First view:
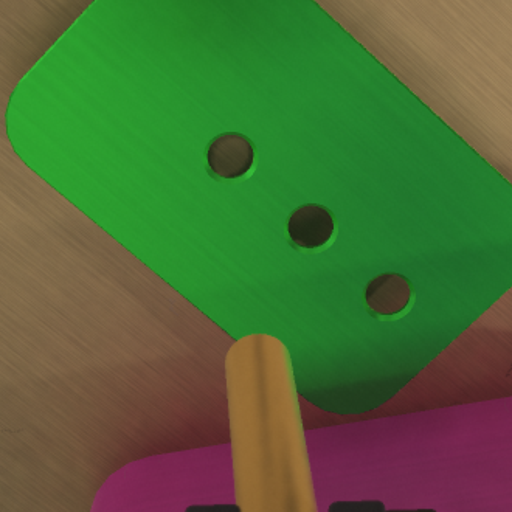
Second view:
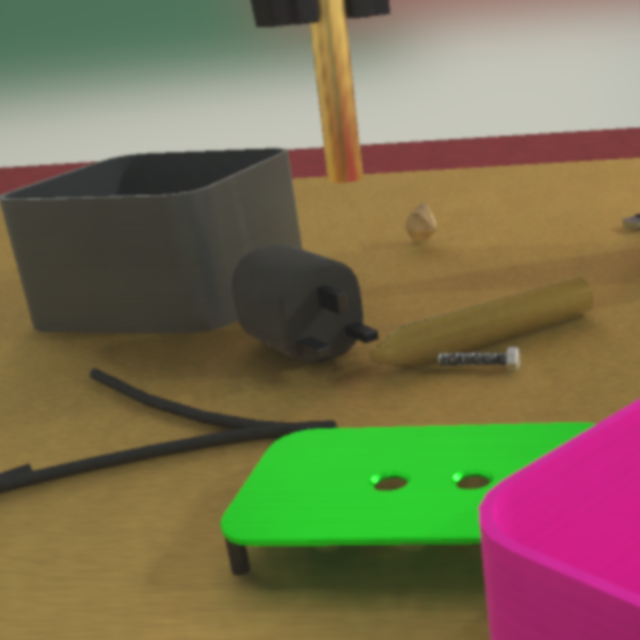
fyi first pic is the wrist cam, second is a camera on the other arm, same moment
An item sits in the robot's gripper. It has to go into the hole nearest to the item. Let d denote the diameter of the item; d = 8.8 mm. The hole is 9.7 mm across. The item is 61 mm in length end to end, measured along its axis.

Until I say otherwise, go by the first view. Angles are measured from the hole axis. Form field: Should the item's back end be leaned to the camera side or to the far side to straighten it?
The back end should be leaned 2° to the camera side.

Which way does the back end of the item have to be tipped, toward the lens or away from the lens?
Toward the lens

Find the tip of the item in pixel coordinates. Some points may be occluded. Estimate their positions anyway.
(257,363)

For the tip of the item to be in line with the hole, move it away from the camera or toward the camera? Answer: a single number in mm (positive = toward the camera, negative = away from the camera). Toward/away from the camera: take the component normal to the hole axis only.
-2.3

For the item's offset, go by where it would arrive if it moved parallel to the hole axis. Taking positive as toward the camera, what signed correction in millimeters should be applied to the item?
-2.3 mm

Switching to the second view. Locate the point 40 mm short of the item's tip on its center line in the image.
(326,8)

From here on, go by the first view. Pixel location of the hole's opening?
(230,158)

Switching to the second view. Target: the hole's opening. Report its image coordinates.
(390,480)

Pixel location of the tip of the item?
(345,178)

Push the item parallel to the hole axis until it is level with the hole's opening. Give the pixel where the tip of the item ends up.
(385,478)

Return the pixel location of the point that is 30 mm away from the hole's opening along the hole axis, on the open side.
(377,382)

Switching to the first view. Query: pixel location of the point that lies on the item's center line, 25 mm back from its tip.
(273,487)

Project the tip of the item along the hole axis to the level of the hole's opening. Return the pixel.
(230,147)

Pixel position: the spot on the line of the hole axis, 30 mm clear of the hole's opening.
(238,216)

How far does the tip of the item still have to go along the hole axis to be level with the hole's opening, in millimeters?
84.7 mm
